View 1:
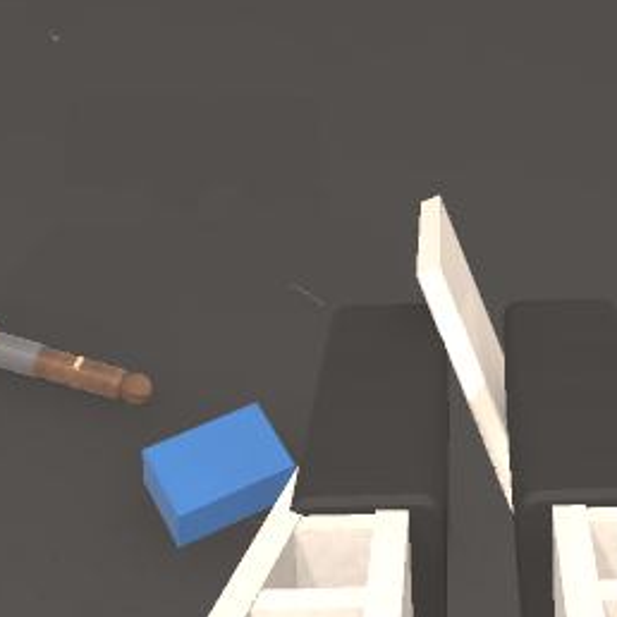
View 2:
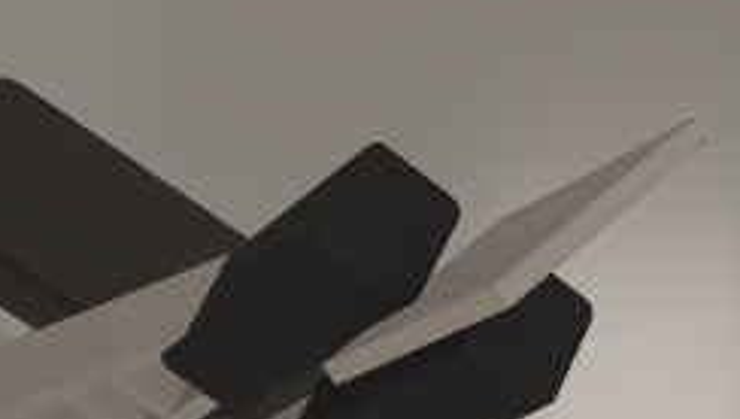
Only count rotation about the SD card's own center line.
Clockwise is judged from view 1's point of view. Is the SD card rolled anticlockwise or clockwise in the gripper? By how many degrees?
20° anticlockwise
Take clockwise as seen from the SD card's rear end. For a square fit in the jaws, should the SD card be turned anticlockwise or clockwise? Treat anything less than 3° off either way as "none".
clockwise
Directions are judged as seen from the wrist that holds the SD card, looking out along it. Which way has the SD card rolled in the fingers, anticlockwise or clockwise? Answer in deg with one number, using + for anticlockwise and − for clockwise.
+20
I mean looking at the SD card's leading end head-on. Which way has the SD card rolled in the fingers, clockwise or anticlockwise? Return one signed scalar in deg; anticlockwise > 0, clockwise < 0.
-20
